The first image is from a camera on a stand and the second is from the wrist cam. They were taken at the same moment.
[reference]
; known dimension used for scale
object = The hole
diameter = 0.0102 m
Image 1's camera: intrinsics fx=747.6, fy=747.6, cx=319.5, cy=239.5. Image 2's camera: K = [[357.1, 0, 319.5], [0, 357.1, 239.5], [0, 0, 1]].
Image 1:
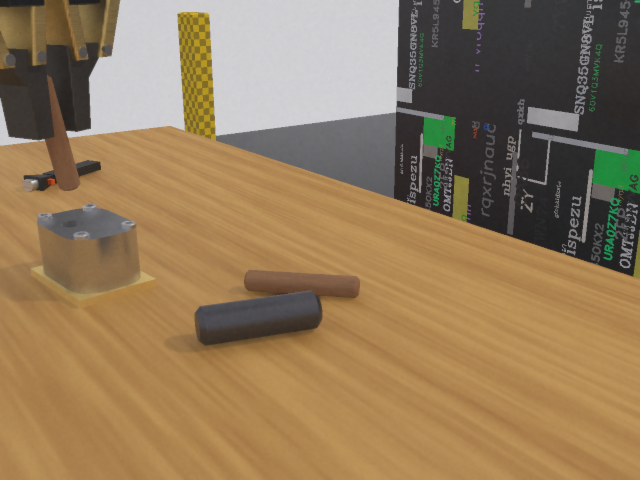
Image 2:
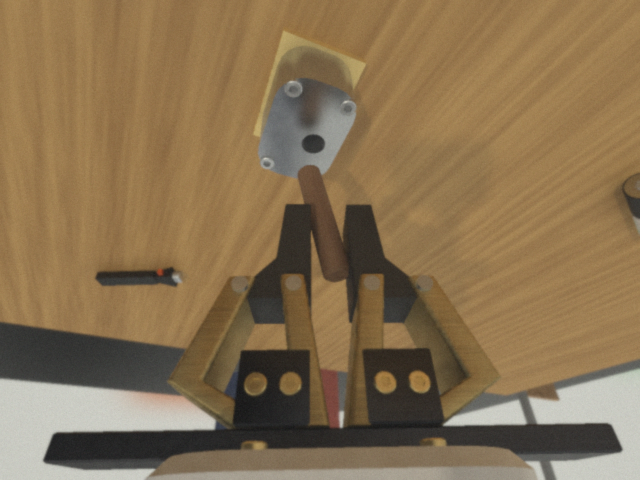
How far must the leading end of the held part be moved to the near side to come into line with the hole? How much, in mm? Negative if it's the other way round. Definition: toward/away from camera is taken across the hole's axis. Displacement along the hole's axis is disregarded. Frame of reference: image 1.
2.4
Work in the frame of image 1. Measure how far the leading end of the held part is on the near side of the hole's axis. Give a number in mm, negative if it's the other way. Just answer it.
-2.4
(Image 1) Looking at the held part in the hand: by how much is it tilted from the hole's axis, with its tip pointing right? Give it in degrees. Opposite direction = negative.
8
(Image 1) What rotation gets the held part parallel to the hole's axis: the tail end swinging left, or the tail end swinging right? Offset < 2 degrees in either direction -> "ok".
Right
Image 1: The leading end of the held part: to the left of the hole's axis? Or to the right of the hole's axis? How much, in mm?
Right, 0.8 mm
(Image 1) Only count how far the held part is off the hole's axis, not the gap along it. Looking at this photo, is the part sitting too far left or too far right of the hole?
It's sitting too far right.
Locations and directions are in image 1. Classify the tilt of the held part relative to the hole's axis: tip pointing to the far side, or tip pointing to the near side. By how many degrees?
Far side, 8 degrees
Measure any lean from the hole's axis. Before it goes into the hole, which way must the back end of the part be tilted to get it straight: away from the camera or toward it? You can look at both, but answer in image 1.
The back end must be tilted 8° away from the camera.
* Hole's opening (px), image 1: [72, 223]
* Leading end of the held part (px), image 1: [70, 187]
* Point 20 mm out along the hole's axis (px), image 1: [67, 180]
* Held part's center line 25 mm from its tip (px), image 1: [55, 134]
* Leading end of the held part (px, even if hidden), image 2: [308, 171]
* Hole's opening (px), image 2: [313, 144]
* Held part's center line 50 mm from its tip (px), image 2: [338, 276]
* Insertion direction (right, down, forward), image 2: [-0.02, -0.80, 0.60]
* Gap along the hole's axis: 15.9 mm
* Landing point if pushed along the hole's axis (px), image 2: [308, 146]
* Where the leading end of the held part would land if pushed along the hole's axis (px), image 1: [74, 222]
